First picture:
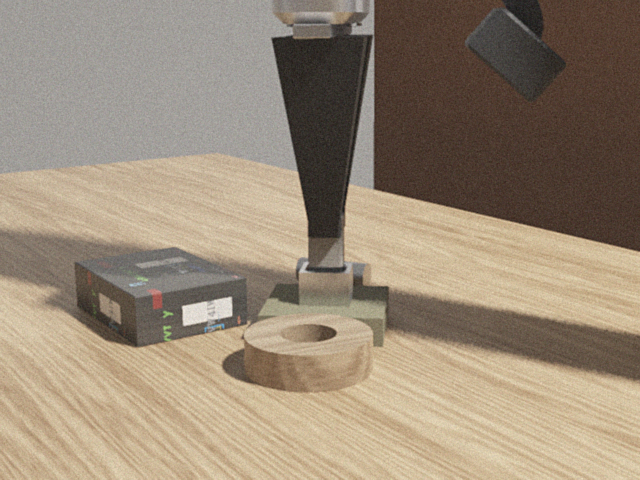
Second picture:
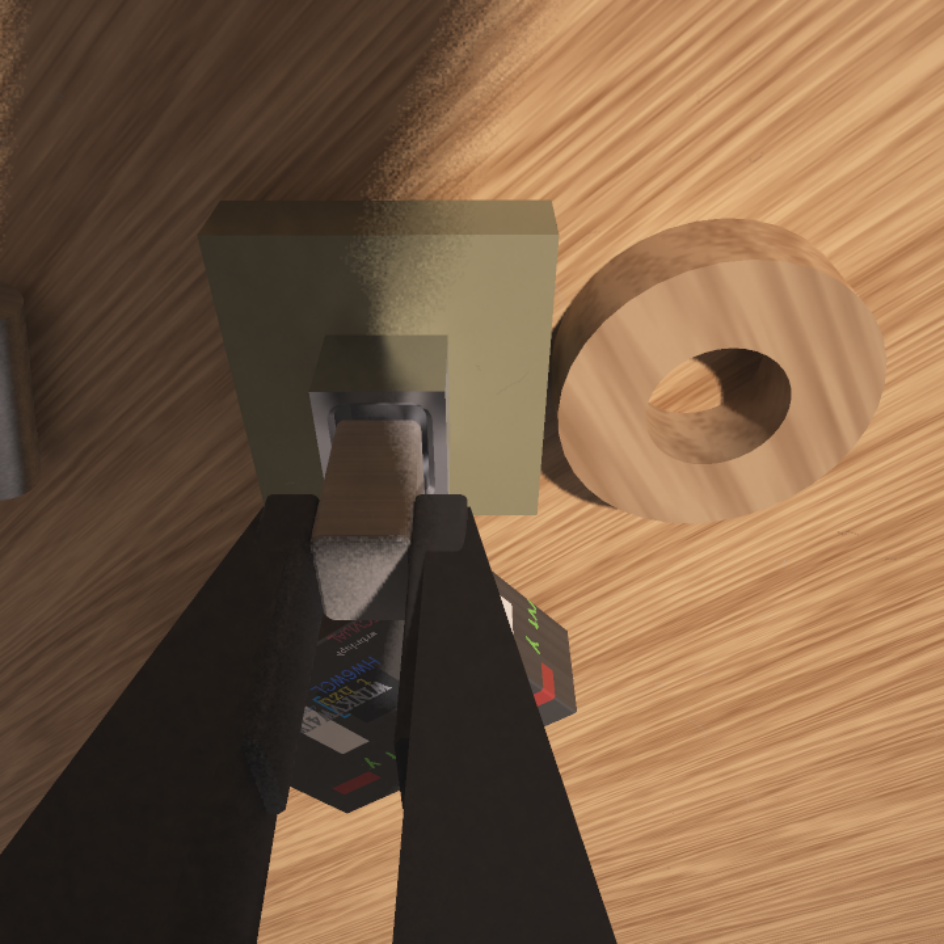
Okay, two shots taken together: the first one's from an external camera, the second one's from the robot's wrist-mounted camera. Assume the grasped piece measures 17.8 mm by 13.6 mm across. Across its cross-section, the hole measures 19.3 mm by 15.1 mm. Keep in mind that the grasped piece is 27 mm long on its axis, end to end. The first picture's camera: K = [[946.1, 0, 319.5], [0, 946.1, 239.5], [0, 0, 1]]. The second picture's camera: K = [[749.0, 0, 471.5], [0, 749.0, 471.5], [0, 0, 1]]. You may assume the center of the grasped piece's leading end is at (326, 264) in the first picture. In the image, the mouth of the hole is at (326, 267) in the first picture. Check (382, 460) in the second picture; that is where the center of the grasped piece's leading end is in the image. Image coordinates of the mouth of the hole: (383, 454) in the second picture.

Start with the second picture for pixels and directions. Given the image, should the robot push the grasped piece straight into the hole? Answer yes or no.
Yes. It's lined up and straight, so slide it straight in.
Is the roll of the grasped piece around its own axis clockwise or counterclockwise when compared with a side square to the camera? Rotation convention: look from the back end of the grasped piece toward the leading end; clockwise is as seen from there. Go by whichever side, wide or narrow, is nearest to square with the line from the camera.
Counterclockwise
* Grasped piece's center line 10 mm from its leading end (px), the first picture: (326, 245)
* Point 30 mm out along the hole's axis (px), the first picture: (325, 210)
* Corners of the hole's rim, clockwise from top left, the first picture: (309, 263), (346, 264), (343, 271), (305, 271)
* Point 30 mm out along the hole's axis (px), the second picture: (363, 592)
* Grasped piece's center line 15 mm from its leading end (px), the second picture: (373, 524)
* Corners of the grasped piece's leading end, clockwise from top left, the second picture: (339, 420), (417, 420), (421, 497), (350, 497)
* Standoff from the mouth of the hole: 2 mm
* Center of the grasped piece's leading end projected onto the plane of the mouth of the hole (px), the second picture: (383, 454)
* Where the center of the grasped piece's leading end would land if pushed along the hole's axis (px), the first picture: (326, 267)
